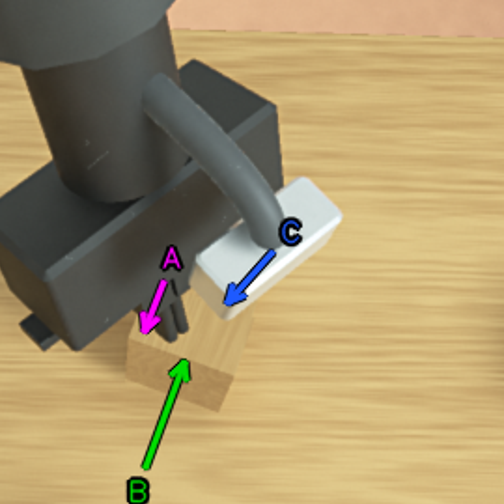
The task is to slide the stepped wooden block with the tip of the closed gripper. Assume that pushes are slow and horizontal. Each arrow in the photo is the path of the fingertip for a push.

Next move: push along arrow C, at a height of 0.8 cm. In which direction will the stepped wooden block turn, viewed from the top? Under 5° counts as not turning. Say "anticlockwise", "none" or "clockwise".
none
